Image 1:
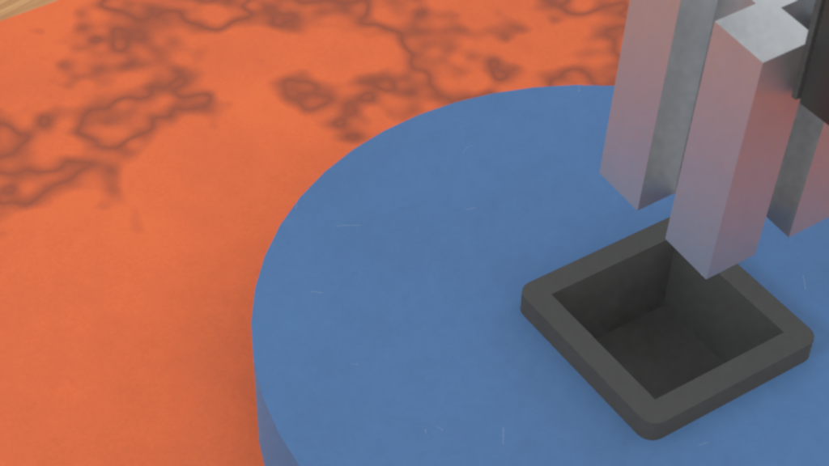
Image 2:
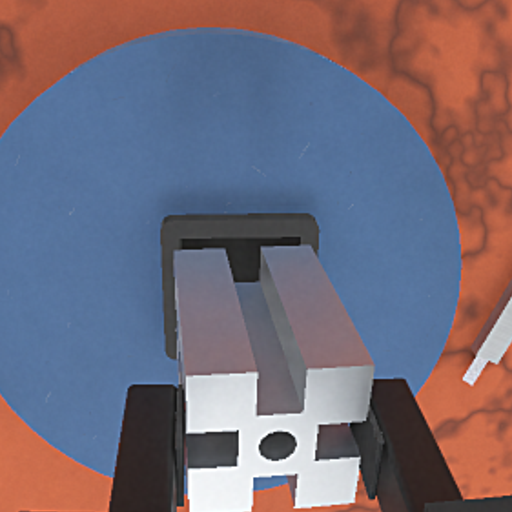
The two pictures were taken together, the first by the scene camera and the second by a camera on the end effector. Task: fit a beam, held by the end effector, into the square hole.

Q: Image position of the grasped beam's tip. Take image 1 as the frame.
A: (716, 193)
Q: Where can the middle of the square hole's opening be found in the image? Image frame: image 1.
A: (666, 313)
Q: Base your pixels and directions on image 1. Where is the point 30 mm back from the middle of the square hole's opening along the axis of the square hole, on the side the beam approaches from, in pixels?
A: (688, 194)
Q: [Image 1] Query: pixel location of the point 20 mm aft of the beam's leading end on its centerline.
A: (736, 111)
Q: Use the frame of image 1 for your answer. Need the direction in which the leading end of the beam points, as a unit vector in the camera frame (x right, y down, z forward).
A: [-0.04, 0.68, 0.73]
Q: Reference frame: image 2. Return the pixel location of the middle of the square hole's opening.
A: (239, 292)
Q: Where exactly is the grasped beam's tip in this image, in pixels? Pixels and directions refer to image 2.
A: (241, 308)
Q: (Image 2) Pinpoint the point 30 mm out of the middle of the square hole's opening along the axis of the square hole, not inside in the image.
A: (247, 349)
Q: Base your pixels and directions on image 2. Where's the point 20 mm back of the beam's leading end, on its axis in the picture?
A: (254, 355)
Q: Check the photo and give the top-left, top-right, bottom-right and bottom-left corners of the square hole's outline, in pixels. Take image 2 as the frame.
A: (179, 238), (300, 237), (295, 342), (182, 344)
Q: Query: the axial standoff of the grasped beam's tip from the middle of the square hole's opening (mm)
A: 25.7
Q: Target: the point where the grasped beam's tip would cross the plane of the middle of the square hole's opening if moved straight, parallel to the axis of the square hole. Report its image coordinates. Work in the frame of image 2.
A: (235, 264)
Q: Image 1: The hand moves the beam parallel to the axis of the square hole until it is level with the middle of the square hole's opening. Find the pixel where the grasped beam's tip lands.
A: (695, 293)
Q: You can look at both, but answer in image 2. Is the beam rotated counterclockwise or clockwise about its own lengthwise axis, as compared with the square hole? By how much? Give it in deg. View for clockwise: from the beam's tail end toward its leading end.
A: 0°
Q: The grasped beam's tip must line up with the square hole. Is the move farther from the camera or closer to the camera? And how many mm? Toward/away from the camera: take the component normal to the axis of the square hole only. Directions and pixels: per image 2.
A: 8.2 mm farther
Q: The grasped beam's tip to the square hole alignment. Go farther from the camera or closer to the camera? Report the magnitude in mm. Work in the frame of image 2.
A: 8.2 mm farther
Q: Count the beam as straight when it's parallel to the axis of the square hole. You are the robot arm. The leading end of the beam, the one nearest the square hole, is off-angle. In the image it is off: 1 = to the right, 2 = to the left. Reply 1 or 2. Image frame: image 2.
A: 2
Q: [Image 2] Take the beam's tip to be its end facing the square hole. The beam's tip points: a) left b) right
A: a
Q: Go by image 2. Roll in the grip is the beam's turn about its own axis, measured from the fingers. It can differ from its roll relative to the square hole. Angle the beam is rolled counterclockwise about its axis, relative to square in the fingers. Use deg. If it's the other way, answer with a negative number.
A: 0
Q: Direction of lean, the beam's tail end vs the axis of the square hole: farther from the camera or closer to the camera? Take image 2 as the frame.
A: Farther
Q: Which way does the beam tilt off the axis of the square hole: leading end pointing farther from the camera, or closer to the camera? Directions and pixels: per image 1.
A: Farther
